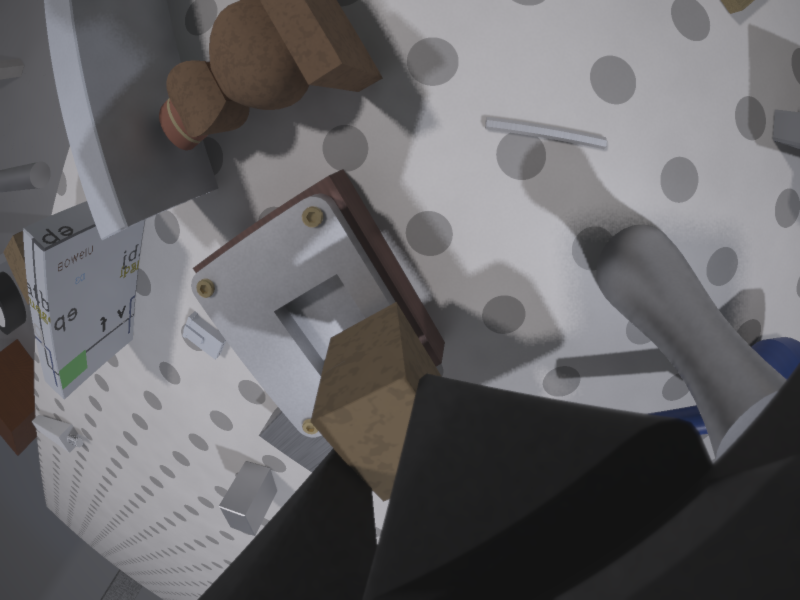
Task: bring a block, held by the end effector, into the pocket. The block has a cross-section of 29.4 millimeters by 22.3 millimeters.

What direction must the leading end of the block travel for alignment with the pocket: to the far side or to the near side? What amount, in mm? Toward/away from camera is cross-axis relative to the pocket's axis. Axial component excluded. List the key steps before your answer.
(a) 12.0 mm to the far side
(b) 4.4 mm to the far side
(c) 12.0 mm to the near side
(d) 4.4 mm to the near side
Leading end at (388, 358), pocket at (331, 333)
Gap along the axis ≈ 3.9 mm
Pushed straight in, it lands at (387, 352)
Its miss has a component of 12.7 px to the far side
Scale that way ≈ 2.91 px/mm
Offset = 12.7 / 2.91 = 4.4 mm
=> d

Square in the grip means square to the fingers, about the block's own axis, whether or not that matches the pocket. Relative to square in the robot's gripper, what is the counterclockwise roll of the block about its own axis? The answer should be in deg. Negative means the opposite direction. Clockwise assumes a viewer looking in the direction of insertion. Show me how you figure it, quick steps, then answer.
Across its leading end, its midline runs from (356, 374) to (420, 341)
Square in the fingers, that would run from (362, 380) to (415, 335)
So it's rolled about 14° clockwise
=> -14

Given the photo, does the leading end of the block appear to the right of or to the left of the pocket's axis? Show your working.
Leading end at (388, 358), pocket at (331, 333)
Gap along the axis ≈ 3.9 mm
Pushed straight in, it lands at (387, 352)
Its miss has a component of 57.8 px right
Scale that way ≈ 3.25 px/mm
Offset = 57.8 / 3.25 = 17.8 mm
=> Right

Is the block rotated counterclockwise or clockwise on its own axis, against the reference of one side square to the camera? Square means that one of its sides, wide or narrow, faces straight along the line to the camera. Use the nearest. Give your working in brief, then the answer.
Across its leading end, its midline runs from (356, 374) to (420, 341)
Square to the camera, that would run from (351, 360) to (424, 356)
So it's rolled about 27° counterclockwise
=> Counterclockwise

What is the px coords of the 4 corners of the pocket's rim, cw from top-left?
(273, 311), (336, 273), (389, 354), (327, 385)

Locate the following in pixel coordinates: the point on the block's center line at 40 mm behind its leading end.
(393, 447)

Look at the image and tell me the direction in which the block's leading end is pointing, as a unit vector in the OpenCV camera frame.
[-0.05, -0.35, 0.94]

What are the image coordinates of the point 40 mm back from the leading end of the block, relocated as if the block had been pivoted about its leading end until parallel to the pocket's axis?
(392, 445)

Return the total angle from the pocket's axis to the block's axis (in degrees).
1°
